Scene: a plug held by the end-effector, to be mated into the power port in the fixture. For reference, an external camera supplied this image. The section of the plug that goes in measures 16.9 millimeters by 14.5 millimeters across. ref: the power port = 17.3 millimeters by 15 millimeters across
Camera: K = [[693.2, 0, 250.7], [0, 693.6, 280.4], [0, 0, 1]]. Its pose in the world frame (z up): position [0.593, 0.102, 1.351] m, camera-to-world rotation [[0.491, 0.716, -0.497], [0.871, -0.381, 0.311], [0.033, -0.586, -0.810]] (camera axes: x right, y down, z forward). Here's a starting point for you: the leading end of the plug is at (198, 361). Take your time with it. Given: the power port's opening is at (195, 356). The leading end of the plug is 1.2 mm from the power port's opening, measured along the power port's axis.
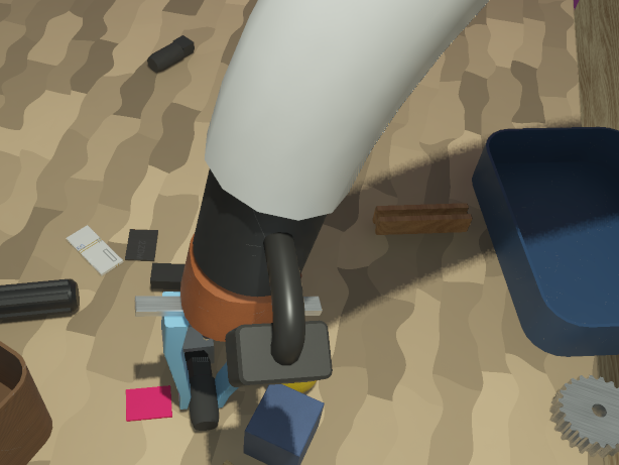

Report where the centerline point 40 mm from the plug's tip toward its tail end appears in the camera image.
(204, 412)

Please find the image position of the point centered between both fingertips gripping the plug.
(200, 396)

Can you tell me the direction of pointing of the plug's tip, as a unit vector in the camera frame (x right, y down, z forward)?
[-0.15, -0.80, 0.58]

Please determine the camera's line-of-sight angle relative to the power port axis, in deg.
60°

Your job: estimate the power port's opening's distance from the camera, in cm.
49.9 cm

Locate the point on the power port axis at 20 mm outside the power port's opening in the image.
(198, 381)

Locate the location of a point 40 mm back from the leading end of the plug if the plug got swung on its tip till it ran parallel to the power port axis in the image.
(204, 412)

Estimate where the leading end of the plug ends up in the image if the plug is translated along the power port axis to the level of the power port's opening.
(198, 360)

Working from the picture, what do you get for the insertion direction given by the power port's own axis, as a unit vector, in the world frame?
[-0.93, 0.36, 0.00]

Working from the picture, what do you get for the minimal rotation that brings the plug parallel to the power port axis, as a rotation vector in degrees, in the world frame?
[0, 0, 0]

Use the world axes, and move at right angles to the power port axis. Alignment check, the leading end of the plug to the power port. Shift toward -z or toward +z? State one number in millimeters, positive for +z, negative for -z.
5.7

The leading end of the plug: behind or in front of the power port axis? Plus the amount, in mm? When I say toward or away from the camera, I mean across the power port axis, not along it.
behind, 5.8 mm

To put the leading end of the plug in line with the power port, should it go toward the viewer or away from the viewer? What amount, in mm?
toward, 5.8 mm

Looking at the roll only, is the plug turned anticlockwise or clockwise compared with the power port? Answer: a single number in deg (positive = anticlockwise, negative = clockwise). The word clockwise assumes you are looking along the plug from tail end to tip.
-10

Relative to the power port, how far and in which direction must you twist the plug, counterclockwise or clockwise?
Twist it 10° counterclockwise.

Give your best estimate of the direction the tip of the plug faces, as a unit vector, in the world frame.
[-0.93, 0.36, 0.00]

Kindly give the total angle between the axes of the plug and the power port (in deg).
0°
